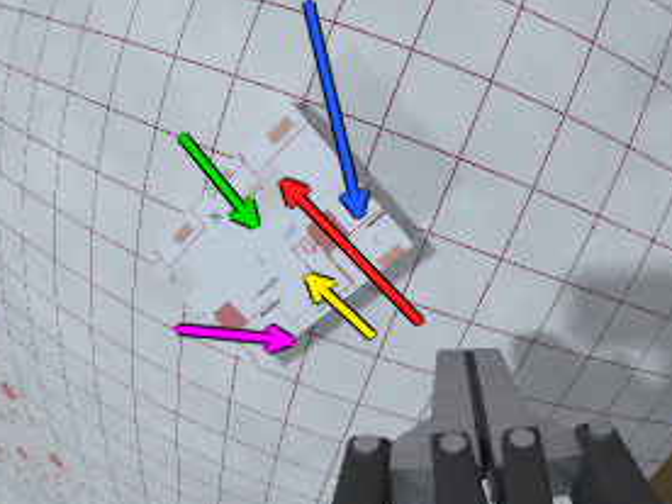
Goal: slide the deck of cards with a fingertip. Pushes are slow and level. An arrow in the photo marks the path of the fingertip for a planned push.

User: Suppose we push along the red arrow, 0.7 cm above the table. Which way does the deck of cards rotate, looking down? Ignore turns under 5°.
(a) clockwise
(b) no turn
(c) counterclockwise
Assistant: c
